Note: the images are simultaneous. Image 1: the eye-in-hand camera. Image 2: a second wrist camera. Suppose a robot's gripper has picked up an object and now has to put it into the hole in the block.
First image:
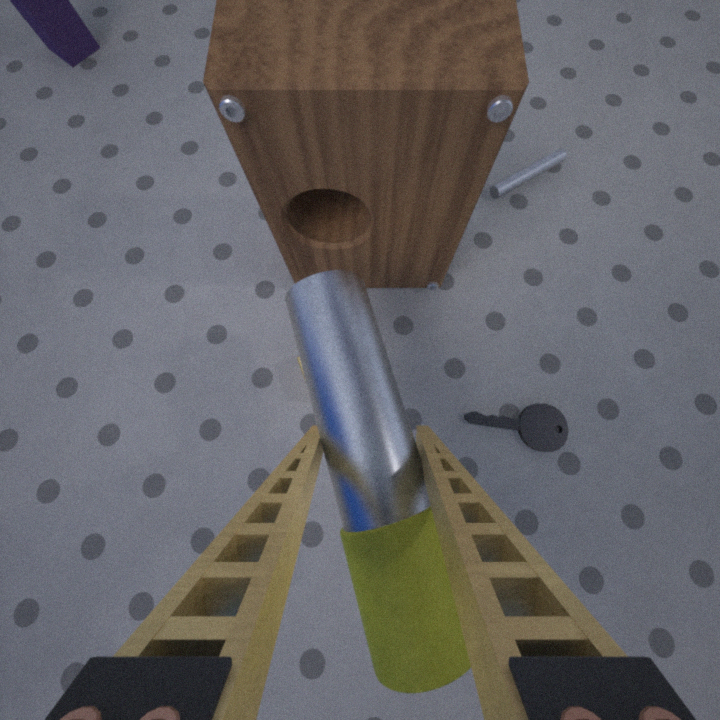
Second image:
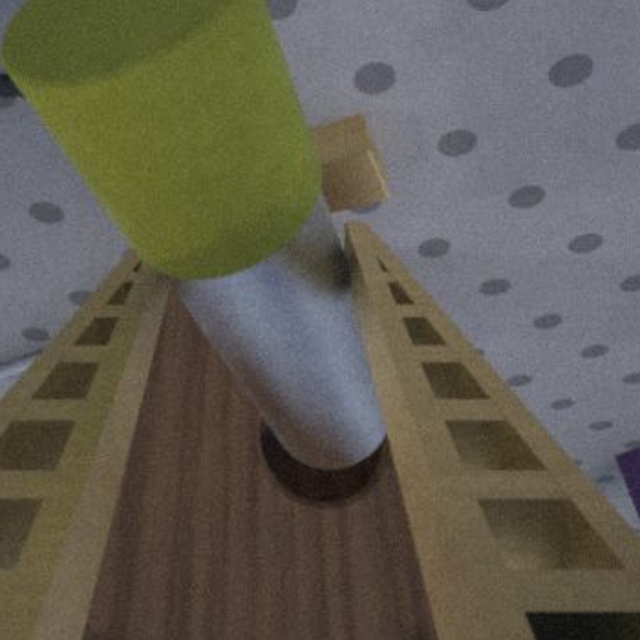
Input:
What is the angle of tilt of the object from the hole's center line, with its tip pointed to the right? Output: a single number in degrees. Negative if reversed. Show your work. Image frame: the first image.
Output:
Tip at (325, 292)
50 mm back along its center line: (365, 430)
If it were straight, that would be at (320, 437)
The difference has a component of 44.6 px to the right
At about 3.14 px/mm, that's 44.6 / 3.14 = 14.2 mm
Its back end leans asin(14.2 / 50) = 16° that way, so its tip points to the left
Answer: -16
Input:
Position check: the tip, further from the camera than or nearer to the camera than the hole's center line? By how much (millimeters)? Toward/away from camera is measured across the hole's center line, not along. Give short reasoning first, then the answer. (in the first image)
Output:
The first image: tip at (325, 292), hole at (329, 223)
The second image: tip at (330, 400), hole at (321, 430)
Let g be the gap along the axis, d the offset away from the first image's camera, and s the offset to the right in the first image
s ≈ -0.4 mm
In the first image it looks 23.1 mm out along the axis: 0.81 g + 0.59 d = 23.1
In the second image it looks 6.3 mm out along the axis: 0.37 g + 0.93 d - 0.09 s = 6.3
Solving: g = 33.2 mm, d = -6.5 mm
Answer: 6.5 mm nearer
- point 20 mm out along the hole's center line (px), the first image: (327, 268)
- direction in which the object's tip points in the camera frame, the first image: [-0.29, -0.93, 0.25]
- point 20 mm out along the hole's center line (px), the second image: (326, 397)
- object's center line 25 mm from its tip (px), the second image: (303, 348)
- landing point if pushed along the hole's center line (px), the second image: (321, 456)
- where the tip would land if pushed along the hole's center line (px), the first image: (328, 212)
